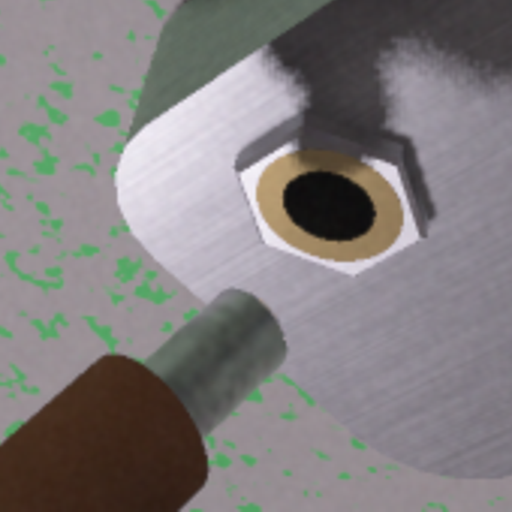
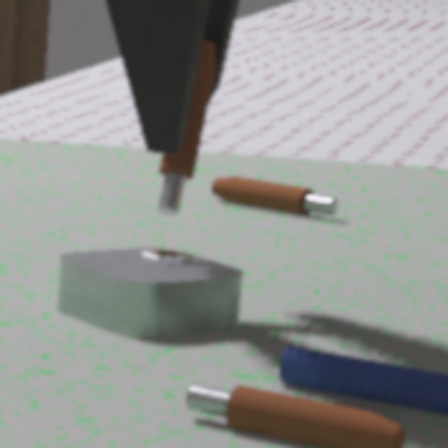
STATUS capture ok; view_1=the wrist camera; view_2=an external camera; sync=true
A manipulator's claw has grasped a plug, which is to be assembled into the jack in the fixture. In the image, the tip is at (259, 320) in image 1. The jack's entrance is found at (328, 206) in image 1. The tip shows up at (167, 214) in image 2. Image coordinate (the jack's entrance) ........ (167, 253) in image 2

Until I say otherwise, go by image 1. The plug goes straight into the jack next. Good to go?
Not yet. Tilt the plug's back end 28° right, pivoting on its tip. Shift the plug 3.1 mm right and 1.8 mm towards the camera. Then guide it straight in.
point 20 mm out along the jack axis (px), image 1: (289, 455)
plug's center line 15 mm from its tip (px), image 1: (104, 464)
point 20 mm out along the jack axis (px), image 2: (174, 175)
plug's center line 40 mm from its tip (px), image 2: (198, 69)
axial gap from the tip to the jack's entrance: 9.5 mm
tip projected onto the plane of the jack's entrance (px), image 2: (164, 250)
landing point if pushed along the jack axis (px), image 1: (279, 212)
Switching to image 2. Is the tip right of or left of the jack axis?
left
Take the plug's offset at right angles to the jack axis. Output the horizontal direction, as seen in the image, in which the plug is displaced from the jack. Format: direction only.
left
